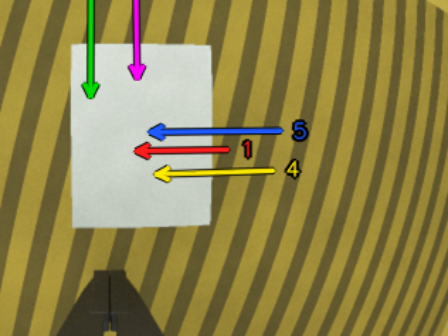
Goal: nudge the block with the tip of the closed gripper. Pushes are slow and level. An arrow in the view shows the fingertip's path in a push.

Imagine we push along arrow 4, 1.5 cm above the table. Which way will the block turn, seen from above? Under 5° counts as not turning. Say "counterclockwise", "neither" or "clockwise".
clockwise
